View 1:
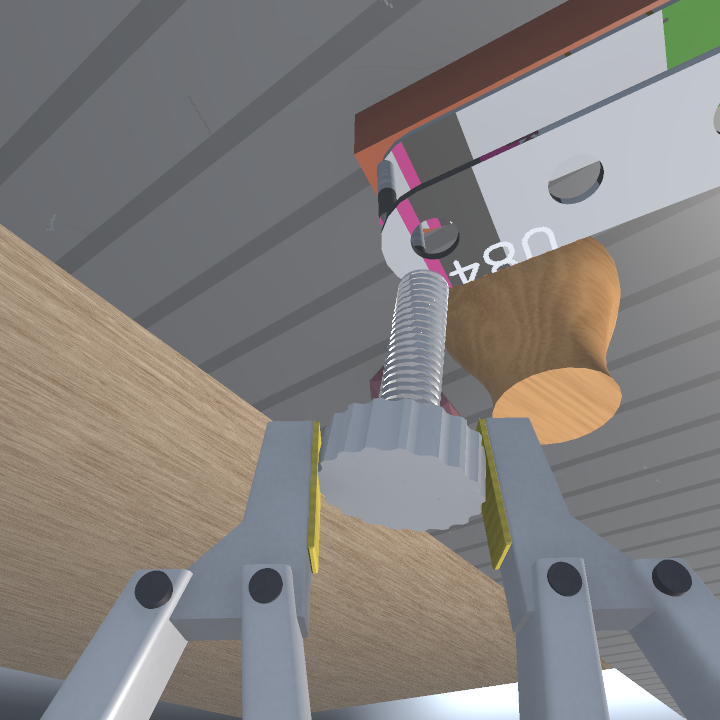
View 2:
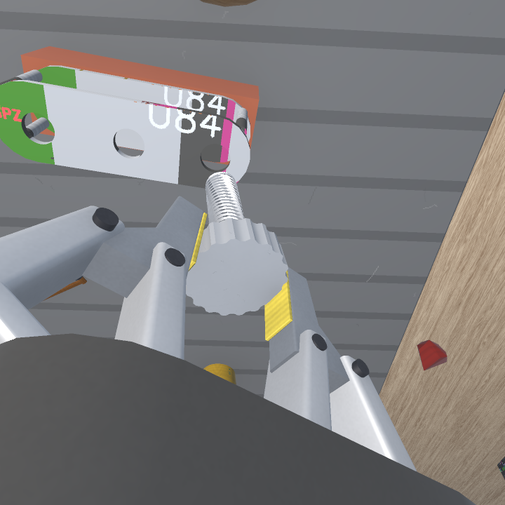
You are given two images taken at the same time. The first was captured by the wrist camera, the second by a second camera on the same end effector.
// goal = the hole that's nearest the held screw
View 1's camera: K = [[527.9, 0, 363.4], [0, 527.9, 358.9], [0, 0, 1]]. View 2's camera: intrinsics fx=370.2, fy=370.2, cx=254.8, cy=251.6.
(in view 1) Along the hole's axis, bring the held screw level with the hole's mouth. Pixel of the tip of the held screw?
[417, 239]
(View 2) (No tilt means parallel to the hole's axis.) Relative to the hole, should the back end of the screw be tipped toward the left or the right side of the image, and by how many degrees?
Toward the left side, 9.3 degrees
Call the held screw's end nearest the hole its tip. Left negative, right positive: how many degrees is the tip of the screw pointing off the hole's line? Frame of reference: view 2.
-9.3°
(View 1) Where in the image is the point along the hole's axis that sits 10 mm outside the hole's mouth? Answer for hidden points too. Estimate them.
[438, 263]
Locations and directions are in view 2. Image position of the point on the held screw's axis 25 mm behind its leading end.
[227, 222]
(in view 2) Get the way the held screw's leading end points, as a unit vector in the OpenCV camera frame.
[-0.15, -0.63, 0.76]
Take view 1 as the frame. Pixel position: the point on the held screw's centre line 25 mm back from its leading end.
[413, 369]
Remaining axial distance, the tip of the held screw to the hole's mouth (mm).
19.6 mm
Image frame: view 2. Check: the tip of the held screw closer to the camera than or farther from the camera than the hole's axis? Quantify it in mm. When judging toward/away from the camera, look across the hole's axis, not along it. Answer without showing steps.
1.8 mm farther
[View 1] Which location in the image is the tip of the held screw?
[423, 288]
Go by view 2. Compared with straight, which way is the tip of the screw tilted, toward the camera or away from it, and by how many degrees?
Toward the camera, 1.8°
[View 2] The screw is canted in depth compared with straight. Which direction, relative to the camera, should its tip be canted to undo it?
Away from the camera
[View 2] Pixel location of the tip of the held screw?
[220, 185]
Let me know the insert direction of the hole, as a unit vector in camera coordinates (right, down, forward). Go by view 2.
[0.00, -0.59, 0.81]
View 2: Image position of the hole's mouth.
[215, 158]
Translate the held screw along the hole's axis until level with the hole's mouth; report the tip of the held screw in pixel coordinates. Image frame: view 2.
[224, 164]
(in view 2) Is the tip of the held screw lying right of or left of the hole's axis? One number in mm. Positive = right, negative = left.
4.1
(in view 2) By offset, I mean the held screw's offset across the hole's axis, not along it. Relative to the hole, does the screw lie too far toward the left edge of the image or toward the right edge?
It lies too far toward the right edge.
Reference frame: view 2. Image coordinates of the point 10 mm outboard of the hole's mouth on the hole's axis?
[213, 168]
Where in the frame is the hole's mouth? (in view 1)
[435, 239]
